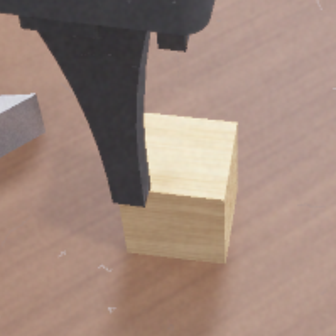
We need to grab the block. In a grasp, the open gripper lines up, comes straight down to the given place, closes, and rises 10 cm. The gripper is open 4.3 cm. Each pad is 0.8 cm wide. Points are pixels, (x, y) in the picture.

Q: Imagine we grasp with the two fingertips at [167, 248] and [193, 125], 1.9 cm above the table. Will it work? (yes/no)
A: yes
